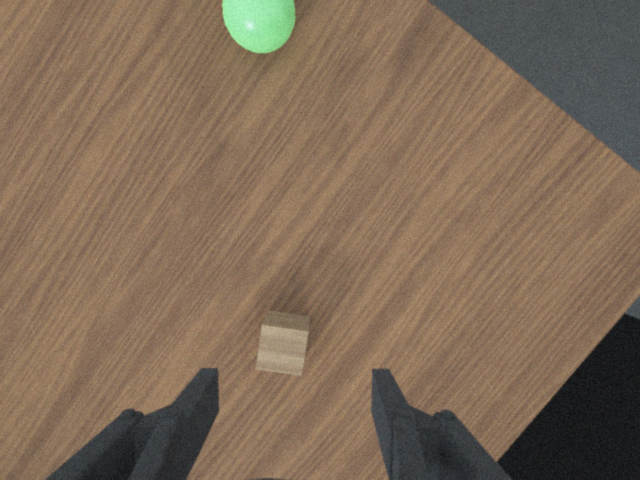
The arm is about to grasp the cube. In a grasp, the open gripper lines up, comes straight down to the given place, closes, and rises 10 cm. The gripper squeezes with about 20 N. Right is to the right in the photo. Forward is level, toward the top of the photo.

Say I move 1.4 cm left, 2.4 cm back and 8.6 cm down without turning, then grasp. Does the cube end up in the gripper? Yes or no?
Yes

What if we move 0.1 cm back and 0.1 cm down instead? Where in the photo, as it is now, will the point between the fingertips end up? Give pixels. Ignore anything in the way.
(295, 392)

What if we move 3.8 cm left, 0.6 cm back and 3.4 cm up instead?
(186, 456)

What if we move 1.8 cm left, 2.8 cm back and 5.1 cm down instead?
(270, 389)

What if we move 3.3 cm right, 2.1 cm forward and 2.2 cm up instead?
(375, 368)

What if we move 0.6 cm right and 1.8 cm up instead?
(306, 413)

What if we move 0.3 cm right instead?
(302, 390)

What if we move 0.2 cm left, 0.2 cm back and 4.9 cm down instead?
(296, 350)
